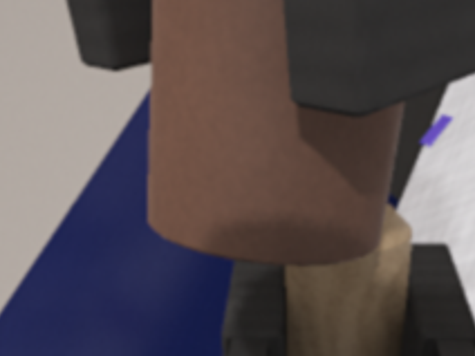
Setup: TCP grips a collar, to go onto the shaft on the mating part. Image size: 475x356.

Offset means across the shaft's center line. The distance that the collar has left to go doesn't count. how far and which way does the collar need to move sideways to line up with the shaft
8.5 mm right
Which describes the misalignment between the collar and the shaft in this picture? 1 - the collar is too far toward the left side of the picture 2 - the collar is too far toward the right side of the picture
1
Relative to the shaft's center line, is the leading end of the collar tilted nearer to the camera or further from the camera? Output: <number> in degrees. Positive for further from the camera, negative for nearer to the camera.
-6
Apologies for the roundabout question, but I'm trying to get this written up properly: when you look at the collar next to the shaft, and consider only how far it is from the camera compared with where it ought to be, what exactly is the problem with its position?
It's too close to the camera
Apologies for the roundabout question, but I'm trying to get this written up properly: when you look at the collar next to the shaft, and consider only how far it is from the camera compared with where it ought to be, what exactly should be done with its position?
Move it farther from the camera
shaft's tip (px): (349, 210)
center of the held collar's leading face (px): (265, 228)
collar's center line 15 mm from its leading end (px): (282, 58)
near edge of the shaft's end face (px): (351, 226)
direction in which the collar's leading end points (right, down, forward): [-0.11, 0.91, 0.39]
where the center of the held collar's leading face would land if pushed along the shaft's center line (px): (265, 245)
